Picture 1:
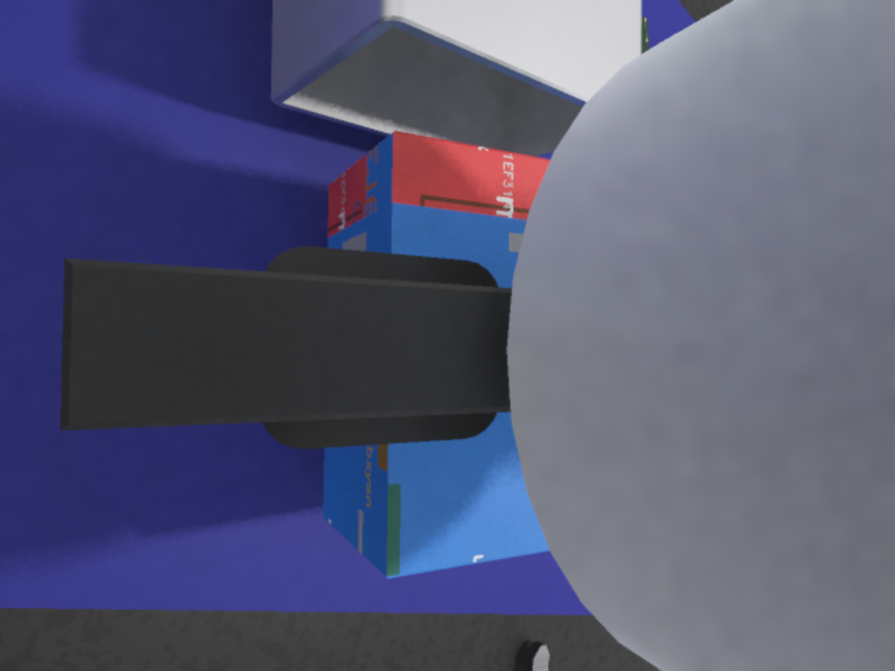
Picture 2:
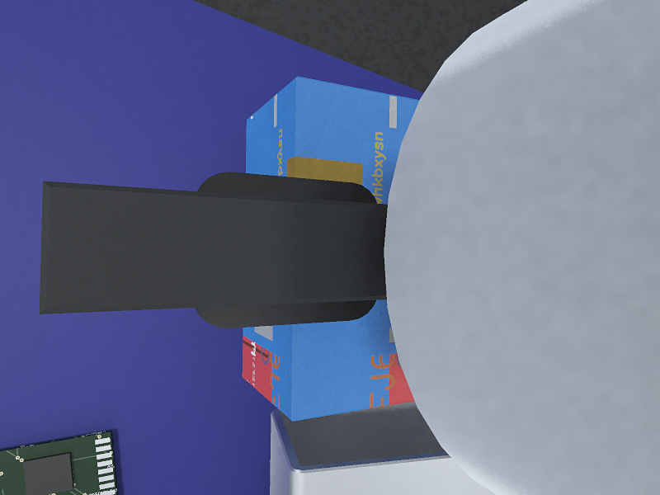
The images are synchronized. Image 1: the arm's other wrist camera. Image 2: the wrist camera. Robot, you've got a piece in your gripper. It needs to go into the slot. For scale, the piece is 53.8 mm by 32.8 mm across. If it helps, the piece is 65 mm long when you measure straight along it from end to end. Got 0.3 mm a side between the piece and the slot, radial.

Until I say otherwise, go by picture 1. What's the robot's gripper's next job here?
Roll the piece 13° clockwise, as seen from its tail end. Shift the piece 5.6 mm left and 5.0 mm towards the camera. Then guide it straight in.
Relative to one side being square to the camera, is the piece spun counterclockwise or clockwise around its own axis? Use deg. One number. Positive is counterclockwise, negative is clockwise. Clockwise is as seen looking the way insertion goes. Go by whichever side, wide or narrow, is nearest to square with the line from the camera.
-31
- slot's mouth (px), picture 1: [463, 115]
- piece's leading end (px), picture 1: [493, 181]
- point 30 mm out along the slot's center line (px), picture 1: [461, 280]
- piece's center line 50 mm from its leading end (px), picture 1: [489, 447]
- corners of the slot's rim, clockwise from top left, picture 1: [282, 102], [393, 26], [630, 127], [503, 166]
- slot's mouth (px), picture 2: [398, 424]
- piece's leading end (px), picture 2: [370, 382]
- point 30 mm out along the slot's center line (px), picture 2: [399, 302]
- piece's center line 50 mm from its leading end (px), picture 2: [372, 177]
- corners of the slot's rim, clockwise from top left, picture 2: [278, 410], [464, 396], [539, 442], [300, 466]
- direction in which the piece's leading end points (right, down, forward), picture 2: [-0.01, 1.00, -0.02]
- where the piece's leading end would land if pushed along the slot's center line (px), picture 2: [369, 427]
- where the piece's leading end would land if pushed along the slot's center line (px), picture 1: [493, 125]
